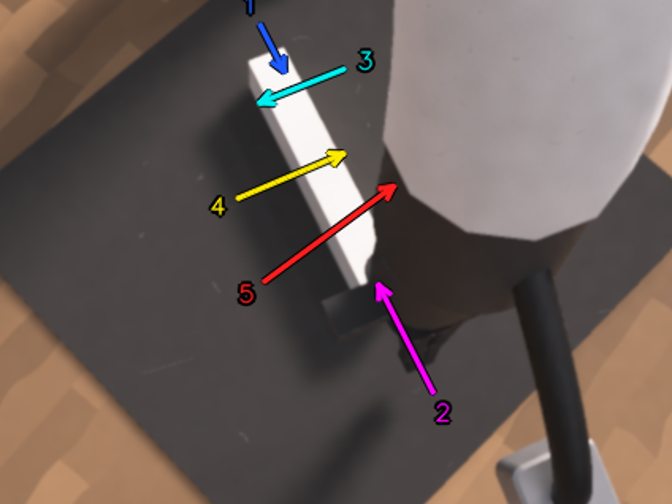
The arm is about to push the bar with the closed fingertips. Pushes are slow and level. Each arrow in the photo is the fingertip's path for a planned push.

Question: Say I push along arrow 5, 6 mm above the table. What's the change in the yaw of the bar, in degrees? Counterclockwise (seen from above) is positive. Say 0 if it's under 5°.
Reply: 39
